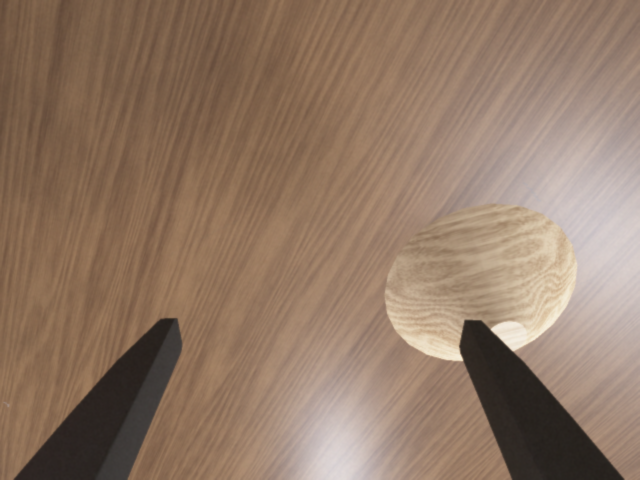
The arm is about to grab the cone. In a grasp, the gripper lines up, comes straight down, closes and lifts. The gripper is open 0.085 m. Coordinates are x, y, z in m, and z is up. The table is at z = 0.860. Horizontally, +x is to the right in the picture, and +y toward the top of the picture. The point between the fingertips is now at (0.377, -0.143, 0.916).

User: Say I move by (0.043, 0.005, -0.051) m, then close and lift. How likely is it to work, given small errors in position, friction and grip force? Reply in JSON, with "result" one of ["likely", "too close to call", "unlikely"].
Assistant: {"result": "unlikely"}

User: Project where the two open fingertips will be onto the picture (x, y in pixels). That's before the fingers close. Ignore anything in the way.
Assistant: (322, 239) and (533, 240)

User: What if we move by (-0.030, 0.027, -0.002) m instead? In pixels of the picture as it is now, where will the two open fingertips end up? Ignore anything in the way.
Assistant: (61, 250) and (367, 252)

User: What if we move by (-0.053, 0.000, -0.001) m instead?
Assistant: (5, 329) and (284, 331)

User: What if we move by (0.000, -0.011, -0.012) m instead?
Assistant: (196, 334) and (445, 335)

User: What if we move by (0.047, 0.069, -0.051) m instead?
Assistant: (334, 70) and (590, 71)

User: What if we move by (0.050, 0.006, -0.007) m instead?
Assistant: (346, 302) and (622, 304)

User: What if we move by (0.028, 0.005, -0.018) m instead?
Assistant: (278, 285) and (533, 287)

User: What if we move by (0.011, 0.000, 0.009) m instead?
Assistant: (209, 352) and (509, 354)

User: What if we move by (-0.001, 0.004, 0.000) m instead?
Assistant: (174, 321) and (460, 323)
